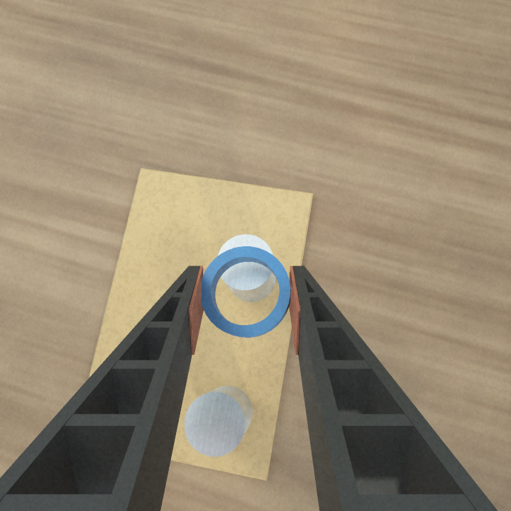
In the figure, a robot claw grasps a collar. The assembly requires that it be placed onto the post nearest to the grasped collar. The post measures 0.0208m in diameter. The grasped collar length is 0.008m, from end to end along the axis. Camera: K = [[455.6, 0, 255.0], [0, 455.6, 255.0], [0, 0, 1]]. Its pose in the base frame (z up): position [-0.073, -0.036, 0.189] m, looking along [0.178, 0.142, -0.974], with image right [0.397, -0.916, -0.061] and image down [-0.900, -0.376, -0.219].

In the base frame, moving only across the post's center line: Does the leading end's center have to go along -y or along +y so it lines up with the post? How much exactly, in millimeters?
6.7 mm +y
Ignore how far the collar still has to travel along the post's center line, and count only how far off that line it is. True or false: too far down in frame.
True
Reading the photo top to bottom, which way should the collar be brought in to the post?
Toward the top
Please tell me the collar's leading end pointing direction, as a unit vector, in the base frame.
[0.01, -0.04, -1.00]
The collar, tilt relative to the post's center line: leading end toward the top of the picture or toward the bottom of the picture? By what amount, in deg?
0°
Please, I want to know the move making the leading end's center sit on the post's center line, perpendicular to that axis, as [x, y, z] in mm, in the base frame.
[11.2, 6.7, 0.0]
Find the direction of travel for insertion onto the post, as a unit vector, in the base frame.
[0.00, 0.00, -1.00]
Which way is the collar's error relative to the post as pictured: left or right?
Right
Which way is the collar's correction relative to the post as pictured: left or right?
Left
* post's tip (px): [245, 261]
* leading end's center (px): [247, 293]
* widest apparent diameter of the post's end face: 57 px
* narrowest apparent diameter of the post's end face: 55 px
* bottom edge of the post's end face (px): [245, 290]
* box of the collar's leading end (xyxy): [205, 251, 291, 337]
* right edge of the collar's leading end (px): [291, 293]
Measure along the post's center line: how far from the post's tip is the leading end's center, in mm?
Can't tell exactly when looking along the axis: probably 0 to 15 mm. A look from the side would help.
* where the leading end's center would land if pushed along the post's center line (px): [249, 297]
